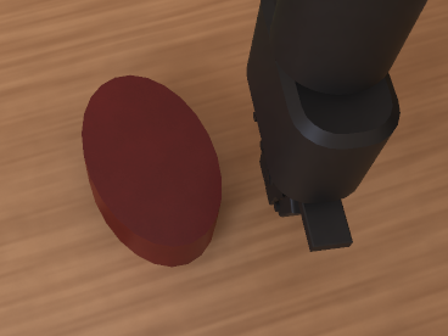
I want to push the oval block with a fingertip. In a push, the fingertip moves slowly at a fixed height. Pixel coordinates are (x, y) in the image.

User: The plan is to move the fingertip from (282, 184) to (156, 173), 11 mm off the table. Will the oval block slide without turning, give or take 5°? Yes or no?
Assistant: Yes
